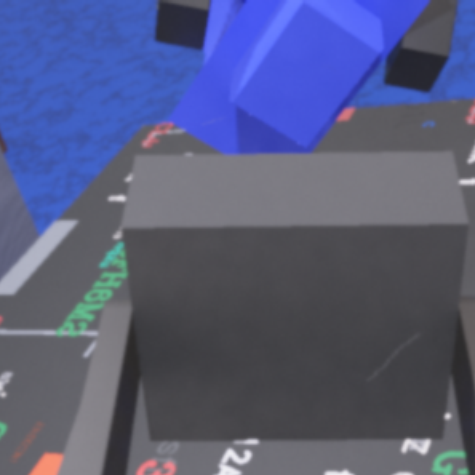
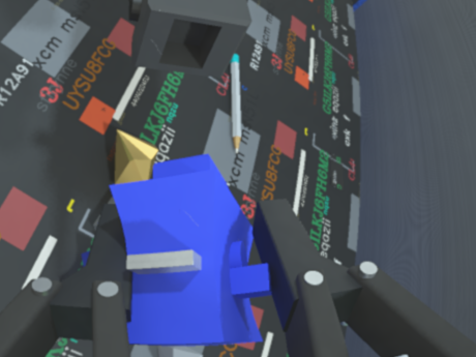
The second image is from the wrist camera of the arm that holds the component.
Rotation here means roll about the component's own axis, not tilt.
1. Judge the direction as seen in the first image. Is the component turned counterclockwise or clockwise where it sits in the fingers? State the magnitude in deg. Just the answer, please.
clockwise, 23°
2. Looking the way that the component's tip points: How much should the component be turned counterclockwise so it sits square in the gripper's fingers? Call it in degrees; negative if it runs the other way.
-23
